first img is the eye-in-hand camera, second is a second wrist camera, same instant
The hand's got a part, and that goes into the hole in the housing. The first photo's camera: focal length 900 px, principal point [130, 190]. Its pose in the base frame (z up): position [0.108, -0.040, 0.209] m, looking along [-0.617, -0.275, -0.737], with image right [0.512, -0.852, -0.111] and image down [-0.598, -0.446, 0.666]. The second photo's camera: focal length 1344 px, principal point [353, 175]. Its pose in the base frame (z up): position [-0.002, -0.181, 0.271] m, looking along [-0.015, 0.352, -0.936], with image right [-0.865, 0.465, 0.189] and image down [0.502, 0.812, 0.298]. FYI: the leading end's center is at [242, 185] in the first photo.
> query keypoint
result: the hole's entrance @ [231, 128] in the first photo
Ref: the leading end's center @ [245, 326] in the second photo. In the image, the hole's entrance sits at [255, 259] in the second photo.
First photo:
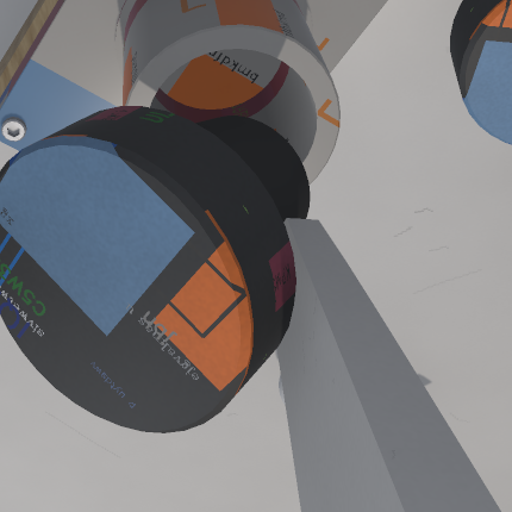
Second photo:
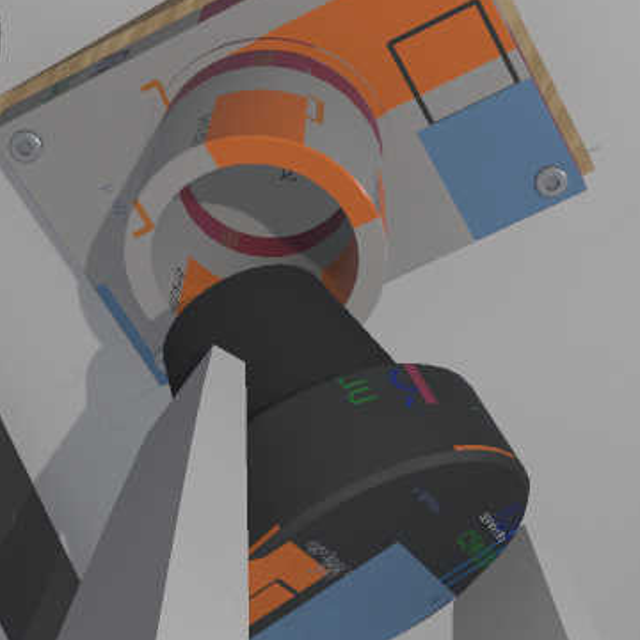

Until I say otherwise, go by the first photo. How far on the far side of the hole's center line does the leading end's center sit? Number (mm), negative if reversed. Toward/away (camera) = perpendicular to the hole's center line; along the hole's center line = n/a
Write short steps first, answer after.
The first photo: leading end at [242, 185], hole at [231, 128]
The second photo: leading end at [245, 326], hole at [255, 259]
Let g be the gap along the axis, d the offset away from the first photo's camera, and s the offset to the right in the first photo
s ≈ -0.1 mm
In the first photo it looks 10.2 mm out along the axis: 0.47 g + 0.88 d = 10.2
In the second photo it looks 10.1 mm out along the axis: 0.46 g - 0.88 d - 0.12 s = 10.1
Solving: g = 21.8 mm, d = -0.1 mm
Final answer: -0.1
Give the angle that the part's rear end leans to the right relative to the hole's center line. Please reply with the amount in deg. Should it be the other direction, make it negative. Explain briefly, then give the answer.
Leading end at [242, 185]
30 mm back along its center line: [151, 254]
If it were straight, that would be at [263, 288]
The difference has a component of 103.0 px to the left
At about 6.6 px/mm, that's 103.0 / 6.6 = 15.6 mm
Its rear end leans asin(15.6 / 30) = 31° that way, so its leading end points to the right
Final answer: -31
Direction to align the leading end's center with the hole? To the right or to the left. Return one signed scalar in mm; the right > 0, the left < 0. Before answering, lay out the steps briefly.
Leading end at [242, 185], hole at [231, 128]
Gap along the axis ≈ 21.8 mm
Pushed straight in, it lands at [230, 128]
Its miss has a component of 0.5 px to the left
Scale that way ≈ 5.07 px/mm
Offset = 0.5 / 5.07 = 0.1 mm
Final answer: 0.1
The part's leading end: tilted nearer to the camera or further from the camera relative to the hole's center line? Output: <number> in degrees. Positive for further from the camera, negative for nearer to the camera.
15
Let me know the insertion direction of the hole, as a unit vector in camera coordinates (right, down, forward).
[0.00, -0.52, 0.85]
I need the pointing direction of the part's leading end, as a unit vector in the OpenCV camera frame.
[0.55, -0.36, 0.75]
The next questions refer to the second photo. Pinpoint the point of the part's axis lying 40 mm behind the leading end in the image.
[363, 550]
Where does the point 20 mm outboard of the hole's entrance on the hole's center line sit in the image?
[246, 320]
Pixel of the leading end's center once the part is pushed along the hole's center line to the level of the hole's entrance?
[255, 259]
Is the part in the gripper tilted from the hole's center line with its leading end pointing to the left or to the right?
left
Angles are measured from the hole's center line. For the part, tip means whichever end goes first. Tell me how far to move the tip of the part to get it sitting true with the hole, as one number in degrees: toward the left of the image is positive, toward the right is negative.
-29°
